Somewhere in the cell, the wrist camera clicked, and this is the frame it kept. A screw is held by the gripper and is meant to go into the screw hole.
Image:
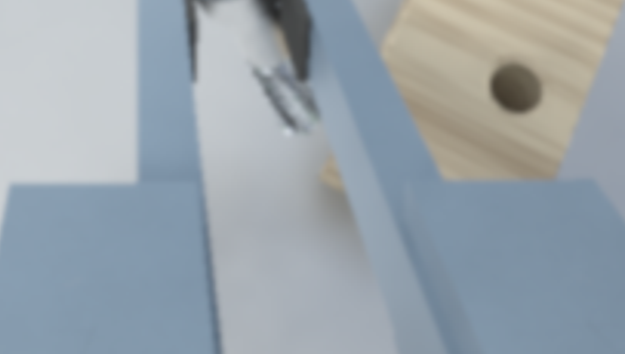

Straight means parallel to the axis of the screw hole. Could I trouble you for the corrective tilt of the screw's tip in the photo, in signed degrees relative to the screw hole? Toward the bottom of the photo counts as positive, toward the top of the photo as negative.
-8°
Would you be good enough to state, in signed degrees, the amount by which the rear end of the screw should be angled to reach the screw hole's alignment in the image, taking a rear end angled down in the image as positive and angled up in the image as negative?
+8°
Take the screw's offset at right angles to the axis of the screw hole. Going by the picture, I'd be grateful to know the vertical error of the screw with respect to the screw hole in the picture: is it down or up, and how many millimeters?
Down, 6.1 mm
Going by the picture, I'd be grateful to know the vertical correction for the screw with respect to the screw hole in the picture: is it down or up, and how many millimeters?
Up, 6.1 mm
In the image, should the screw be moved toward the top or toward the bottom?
Top
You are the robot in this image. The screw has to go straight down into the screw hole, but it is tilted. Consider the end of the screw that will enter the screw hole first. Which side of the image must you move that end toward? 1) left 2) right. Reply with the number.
1
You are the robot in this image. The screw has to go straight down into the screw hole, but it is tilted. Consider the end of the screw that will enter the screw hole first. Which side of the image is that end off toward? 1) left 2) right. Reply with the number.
2
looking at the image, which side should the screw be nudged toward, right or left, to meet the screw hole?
right
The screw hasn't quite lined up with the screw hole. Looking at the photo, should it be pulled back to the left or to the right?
It should be pulled back to the right.
